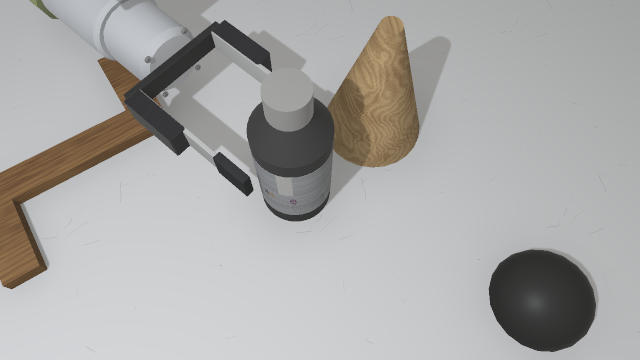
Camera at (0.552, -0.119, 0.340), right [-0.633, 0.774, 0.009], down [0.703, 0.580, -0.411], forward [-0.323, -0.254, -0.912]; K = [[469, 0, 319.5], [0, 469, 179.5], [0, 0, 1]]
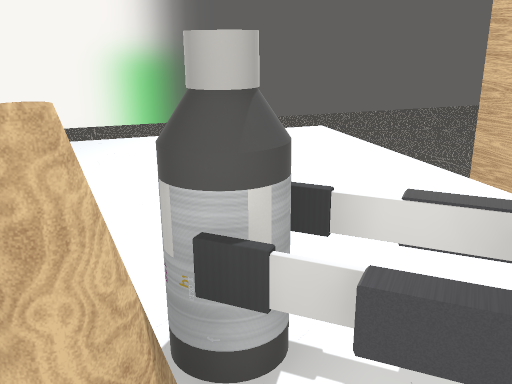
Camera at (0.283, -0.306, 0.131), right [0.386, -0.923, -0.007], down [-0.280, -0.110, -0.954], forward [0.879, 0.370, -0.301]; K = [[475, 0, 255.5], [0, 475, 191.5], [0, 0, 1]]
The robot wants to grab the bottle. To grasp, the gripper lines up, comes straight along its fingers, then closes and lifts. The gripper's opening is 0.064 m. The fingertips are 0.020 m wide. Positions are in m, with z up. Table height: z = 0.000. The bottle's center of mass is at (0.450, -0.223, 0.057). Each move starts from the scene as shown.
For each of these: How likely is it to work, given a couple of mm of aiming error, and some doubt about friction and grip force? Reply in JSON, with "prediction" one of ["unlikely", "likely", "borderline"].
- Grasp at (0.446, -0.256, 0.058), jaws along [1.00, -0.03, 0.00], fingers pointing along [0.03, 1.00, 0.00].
{"prediction": "unlikely"}
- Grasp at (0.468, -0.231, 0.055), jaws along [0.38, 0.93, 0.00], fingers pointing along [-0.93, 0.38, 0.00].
{"prediction": "unlikely"}
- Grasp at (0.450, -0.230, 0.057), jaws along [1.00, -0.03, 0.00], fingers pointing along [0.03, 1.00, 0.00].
{"prediction": "likely"}
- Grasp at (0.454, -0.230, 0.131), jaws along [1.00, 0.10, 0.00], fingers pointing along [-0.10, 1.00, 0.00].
{"prediction": "borderline"}
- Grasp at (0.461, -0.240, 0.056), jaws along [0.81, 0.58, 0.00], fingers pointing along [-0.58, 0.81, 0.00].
{"prediction": "unlikely"}
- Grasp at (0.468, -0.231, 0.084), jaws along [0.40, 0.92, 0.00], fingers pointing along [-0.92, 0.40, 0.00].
{"prediction": "unlikely"}
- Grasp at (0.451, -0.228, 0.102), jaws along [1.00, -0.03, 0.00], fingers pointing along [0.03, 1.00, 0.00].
{"prediction": "likely"}
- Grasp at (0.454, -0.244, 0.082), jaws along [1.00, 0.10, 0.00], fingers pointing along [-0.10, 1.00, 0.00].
{"prediction": "unlikely"}
